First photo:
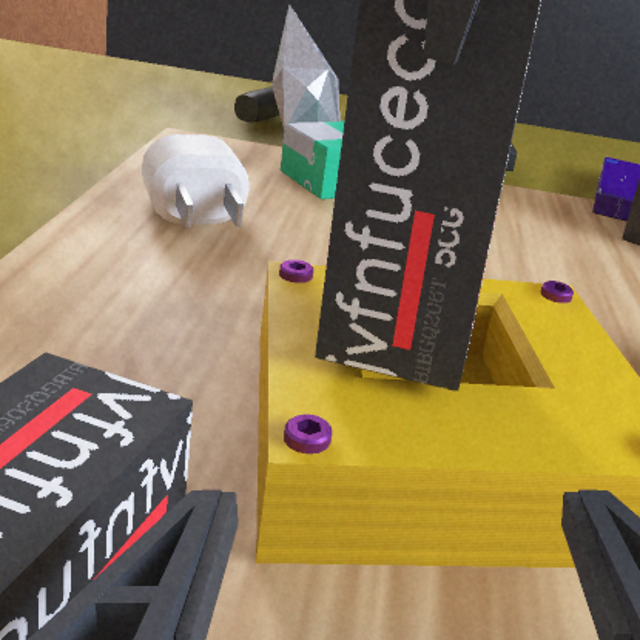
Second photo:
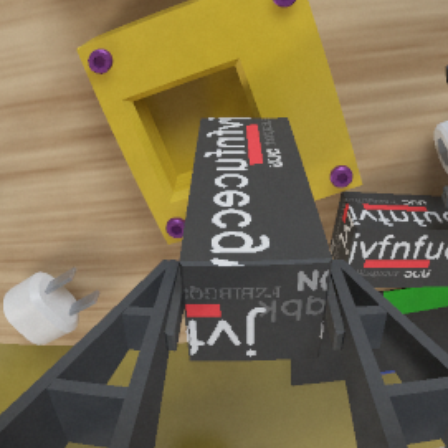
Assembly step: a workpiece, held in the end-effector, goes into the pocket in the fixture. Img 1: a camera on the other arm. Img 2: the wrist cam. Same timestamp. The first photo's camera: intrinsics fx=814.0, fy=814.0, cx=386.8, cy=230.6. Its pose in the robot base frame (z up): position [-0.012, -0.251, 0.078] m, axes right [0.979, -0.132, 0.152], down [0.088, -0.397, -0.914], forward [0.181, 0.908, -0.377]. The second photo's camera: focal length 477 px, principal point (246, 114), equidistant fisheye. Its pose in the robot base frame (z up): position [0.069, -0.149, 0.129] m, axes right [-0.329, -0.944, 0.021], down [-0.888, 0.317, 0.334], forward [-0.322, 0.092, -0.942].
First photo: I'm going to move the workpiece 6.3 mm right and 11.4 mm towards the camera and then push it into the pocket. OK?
No. That move goes the wrong way. Turn the workpiece 19° counterclockwise, as seen from its back end. Shift the workpiece 6.3 mm right and 11.4 mm away from the camera. Then slide it straight in.
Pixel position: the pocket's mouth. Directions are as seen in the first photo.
(437, 330)
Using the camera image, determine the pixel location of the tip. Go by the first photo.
(399, 340)
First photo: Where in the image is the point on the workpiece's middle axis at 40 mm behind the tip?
(437, 114)
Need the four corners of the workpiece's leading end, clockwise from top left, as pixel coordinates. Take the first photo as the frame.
(351, 298), (470, 325), (455, 391), (318, 358)
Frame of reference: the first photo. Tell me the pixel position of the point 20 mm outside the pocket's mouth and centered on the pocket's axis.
(457, 231)
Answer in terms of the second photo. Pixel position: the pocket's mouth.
(201, 135)
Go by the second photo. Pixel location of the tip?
(244, 156)
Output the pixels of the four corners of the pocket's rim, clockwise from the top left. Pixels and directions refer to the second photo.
(131, 104), (234, 67), (270, 165), (172, 196)
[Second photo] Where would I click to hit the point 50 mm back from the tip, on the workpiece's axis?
(252, 270)
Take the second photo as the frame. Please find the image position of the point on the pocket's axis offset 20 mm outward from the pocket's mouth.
(196, 166)
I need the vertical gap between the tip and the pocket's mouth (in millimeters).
2.6 mm
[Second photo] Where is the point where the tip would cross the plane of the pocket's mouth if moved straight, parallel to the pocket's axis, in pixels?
(244, 153)
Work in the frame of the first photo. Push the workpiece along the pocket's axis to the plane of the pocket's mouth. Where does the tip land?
(396, 354)
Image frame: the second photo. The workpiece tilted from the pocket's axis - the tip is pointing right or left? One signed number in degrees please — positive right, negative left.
-1
